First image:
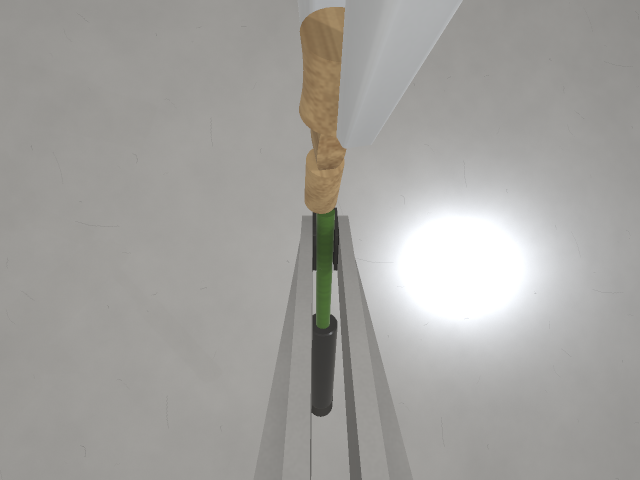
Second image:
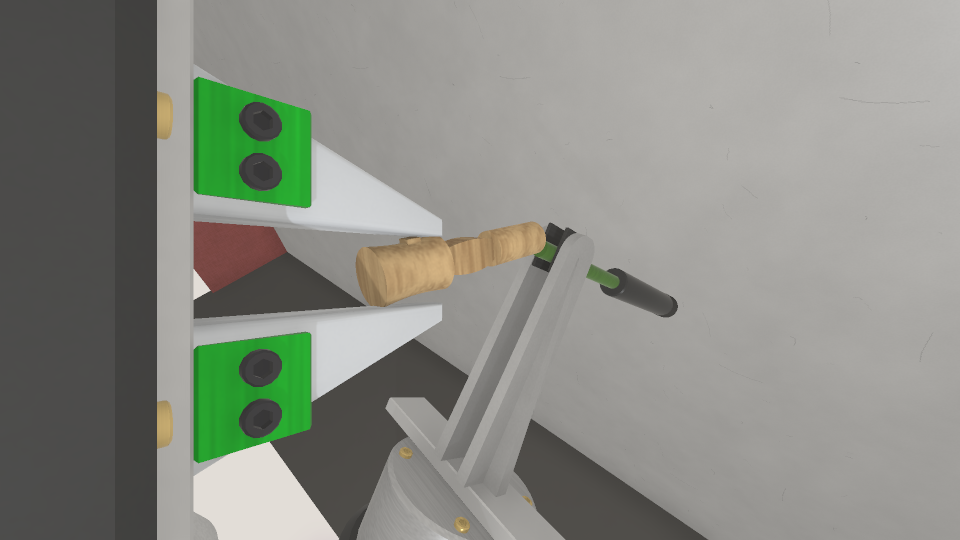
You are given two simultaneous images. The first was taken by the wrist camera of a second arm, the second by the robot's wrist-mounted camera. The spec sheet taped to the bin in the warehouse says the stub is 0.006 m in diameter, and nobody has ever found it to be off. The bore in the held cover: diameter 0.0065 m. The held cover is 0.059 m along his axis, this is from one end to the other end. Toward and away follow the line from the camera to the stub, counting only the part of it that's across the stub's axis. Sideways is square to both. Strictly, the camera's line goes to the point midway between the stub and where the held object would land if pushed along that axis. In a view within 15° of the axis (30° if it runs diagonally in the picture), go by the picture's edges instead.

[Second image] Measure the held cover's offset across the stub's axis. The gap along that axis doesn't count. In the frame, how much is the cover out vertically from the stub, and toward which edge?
2.3 mm, toward the top edge
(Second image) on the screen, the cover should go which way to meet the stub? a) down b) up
a
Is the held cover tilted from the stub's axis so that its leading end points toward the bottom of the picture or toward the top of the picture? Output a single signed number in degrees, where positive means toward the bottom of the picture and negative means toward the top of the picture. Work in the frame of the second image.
-25
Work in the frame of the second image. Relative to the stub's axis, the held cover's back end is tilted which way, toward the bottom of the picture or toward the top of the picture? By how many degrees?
25° down
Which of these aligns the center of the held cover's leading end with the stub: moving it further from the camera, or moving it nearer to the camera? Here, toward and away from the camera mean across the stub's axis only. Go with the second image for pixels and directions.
nearer
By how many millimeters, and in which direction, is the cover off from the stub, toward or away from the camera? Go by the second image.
2.0 mm away from the camera
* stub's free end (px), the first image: (325, 211)
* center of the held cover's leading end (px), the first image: (320, 199)
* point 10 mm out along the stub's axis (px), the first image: (326, 185)
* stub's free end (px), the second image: (539, 248)
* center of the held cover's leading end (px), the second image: (533, 237)
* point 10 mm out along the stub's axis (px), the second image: (522, 240)
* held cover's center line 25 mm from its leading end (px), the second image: (478, 251)
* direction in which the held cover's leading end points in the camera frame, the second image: [0.73, -0.22, 0.65]
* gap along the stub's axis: 3.0 mm
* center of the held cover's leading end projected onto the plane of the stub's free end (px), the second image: (538, 239)
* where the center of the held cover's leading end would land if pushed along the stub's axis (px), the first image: (320, 207)
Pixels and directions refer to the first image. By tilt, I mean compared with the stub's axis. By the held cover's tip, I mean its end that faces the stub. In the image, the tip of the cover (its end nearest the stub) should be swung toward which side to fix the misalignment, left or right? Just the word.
right
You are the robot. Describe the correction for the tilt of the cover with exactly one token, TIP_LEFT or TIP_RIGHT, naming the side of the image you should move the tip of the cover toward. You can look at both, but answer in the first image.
TIP_RIGHT
